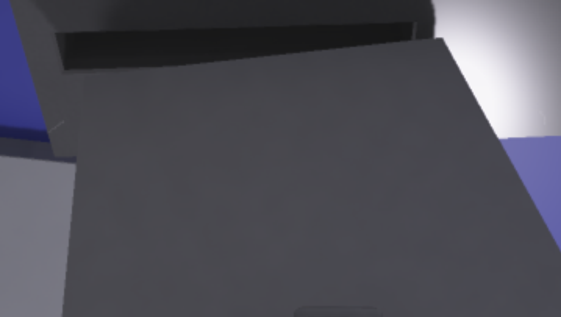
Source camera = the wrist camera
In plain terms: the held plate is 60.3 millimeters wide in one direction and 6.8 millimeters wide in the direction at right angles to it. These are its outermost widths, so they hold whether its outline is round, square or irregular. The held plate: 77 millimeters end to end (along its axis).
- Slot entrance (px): [238, 47]
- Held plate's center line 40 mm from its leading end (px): [309, 246]
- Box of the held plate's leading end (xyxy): [84, 36, 442, 108]
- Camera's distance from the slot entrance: 13.4 cm
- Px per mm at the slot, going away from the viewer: 4.9
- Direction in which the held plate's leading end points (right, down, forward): [-0.19, -0.64, 0.74]
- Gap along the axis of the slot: 5.3 mm
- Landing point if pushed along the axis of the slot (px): [269, 54]
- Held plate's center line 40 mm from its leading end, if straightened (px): [278, 247]
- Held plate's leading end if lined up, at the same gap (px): [238, 65]
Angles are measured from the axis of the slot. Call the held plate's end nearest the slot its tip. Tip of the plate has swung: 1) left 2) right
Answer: 1
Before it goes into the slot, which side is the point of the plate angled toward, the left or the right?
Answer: It's angled toward the left.
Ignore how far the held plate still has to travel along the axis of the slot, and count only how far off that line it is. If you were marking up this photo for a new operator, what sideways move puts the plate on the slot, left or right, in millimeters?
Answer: Left, 5.4 mm
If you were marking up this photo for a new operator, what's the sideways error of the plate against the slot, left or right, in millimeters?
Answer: Right, 5.4 mm
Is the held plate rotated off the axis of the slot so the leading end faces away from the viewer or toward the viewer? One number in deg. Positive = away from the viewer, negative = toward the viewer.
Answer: 0
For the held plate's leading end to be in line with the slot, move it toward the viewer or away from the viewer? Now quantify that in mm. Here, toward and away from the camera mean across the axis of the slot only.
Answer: Toward, 1.4 mm
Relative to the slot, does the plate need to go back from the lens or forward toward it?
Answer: Forward toward the lens, 1.4 mm.
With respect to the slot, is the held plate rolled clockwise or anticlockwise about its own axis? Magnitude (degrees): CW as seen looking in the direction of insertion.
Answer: Anticlockwise, 1°
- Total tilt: 6°
